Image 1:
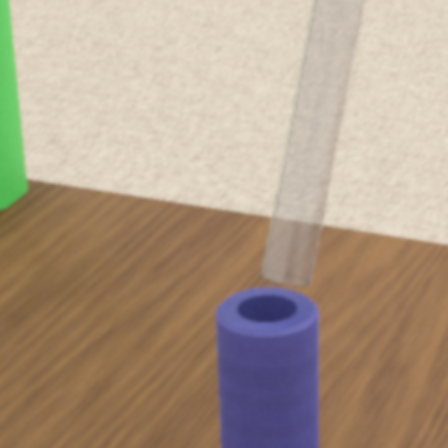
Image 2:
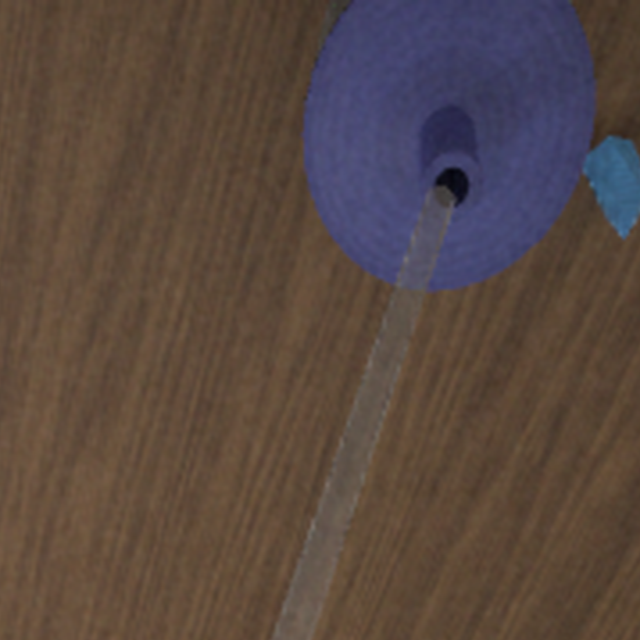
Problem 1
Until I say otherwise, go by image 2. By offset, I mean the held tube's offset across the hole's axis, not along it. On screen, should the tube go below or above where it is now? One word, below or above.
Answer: above
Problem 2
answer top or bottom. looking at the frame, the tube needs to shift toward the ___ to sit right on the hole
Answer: top
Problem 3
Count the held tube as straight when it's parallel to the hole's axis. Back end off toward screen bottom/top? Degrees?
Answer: Toward screen bottom, 15°
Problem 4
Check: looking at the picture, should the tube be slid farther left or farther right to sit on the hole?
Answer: Farther right
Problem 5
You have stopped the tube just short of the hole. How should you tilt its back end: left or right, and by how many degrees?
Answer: Right, 10°
